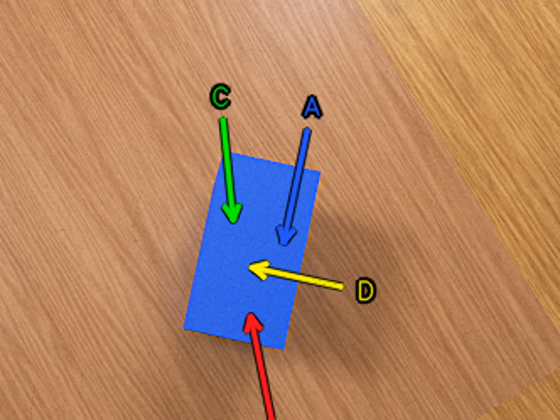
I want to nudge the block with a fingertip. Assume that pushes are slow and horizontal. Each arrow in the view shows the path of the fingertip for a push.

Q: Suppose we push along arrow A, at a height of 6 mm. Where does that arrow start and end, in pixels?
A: From (307, 130) to (283, 242)

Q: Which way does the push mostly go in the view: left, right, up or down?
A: down

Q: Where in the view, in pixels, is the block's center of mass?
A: (244, 258)

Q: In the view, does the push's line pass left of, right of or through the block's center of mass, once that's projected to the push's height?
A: Right of it

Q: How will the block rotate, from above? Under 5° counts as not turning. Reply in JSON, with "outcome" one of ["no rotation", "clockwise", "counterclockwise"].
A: {"outcome": "clockwise"}
